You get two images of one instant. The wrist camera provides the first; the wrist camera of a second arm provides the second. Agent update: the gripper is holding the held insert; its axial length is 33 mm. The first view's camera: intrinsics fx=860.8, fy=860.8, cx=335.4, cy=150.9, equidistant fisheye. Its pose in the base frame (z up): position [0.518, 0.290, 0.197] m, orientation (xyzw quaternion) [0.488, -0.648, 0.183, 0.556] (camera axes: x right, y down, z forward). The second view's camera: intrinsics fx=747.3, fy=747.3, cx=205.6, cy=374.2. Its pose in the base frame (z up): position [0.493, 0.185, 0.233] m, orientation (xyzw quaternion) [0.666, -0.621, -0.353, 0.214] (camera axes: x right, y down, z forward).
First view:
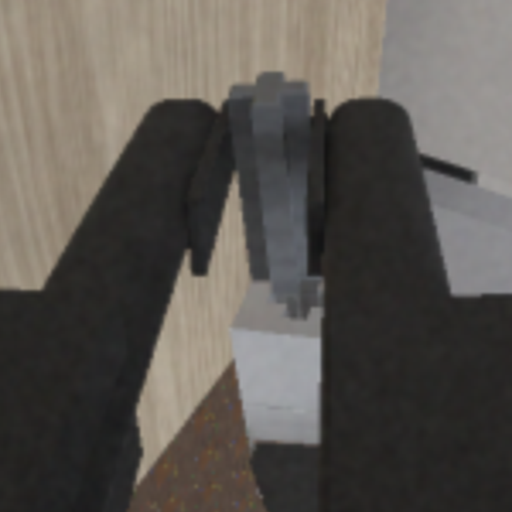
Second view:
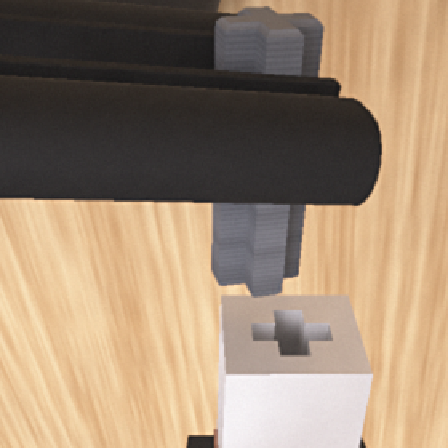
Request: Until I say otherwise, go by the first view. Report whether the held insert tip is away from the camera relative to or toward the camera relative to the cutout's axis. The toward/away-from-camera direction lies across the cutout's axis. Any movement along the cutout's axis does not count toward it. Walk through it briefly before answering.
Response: The first view: tip at (287, 275), cutout at (302, 297)
The second view: tip at (254, 277), cutout at (291, 332)
Let g be the gap along the axis, d the offset away from the first view's camera, and s the offset to the right in the first view
s ≈ -2.1 mm
In the first view it looks 3.7 mm out along the axis: 0.78 g + 0.62 d + 0.01 s = 3.7
In the second view it looks -5.8 mm across the axis (right is positive): 0.89 d + 0.47 s = -5.8
Solving: g = 9.1 mm, d = -5.4 mm
So: Toward
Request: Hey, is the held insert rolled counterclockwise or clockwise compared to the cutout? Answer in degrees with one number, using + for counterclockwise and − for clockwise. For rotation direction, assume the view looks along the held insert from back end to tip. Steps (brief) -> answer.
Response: Across its tip, its midline runs from (256, 276) to (318, 274)
Matched to the cutout, that would run from (257, 272) to (317, 278)
So it's rolled about 13° counterclockwise
So: +13
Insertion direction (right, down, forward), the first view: [0.05, 0.87, 0.48]
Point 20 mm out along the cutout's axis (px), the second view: (304, 205)
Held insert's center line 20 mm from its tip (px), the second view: (262, 134)
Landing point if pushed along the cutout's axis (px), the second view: (251, 331)
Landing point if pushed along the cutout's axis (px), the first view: (292, 318)
